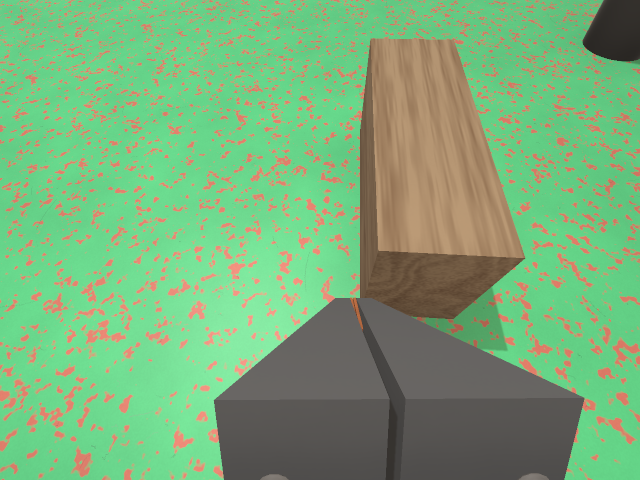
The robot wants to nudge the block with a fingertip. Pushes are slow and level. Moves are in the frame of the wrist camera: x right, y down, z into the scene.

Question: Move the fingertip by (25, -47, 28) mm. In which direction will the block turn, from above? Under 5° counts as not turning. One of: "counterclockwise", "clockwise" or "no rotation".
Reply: no rotation

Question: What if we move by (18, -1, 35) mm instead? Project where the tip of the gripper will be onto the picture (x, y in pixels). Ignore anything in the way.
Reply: (381, 294)
